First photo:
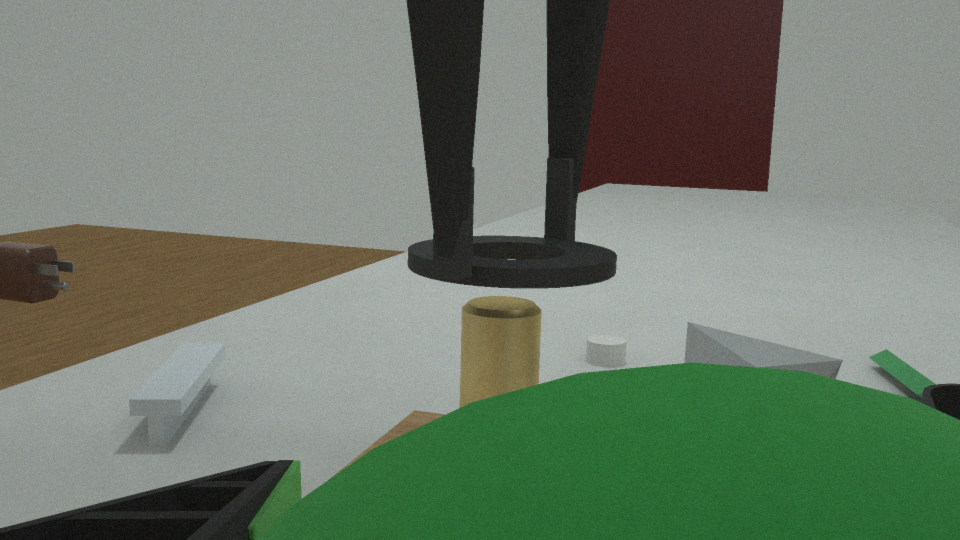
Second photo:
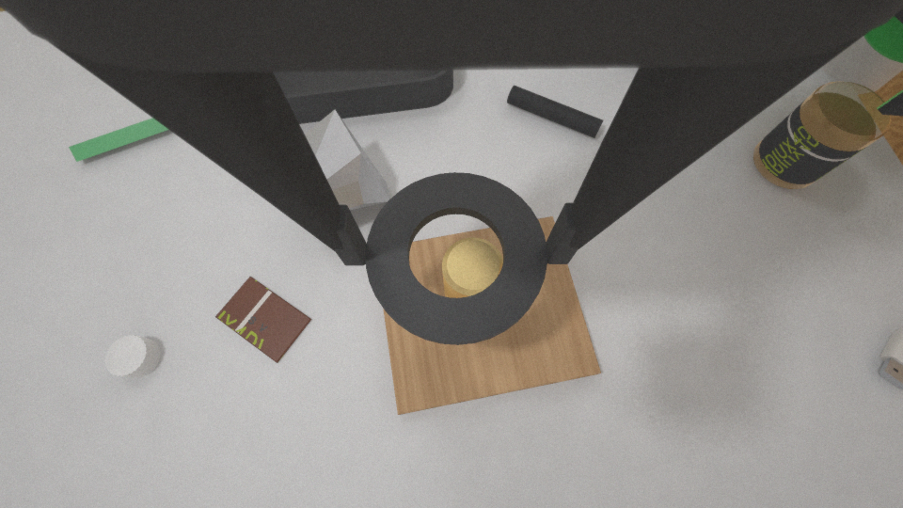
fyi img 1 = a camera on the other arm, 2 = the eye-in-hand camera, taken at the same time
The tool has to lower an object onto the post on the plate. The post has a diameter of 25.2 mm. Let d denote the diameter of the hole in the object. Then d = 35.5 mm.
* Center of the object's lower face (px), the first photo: [511, 268]
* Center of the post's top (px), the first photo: [501, 302]
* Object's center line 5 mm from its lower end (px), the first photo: [511, 252]
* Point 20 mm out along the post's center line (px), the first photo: [503, 240]
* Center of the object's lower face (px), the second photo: [456, 256]
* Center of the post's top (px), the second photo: [473, 264]
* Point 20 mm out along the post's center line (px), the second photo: [475, 245]
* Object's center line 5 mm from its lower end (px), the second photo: [456, 251]
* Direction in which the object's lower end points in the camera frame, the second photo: [0.01, 0.36, 0.93]
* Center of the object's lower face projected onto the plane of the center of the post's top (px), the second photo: [456, 265]
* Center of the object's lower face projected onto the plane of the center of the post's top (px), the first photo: [510, 299]

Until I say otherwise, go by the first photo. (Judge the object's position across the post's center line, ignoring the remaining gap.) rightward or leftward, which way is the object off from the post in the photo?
rightward

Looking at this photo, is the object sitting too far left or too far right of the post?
It's sitting too far right.

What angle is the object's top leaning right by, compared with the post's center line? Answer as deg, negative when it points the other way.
0.0

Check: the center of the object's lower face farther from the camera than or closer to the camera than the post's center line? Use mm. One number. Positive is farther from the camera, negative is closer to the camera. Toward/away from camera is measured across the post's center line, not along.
+6.3

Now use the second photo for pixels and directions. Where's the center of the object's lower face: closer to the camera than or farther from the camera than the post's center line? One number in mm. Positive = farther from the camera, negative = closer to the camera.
-0.9

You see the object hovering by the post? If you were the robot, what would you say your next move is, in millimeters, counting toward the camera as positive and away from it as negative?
-0.9 mm
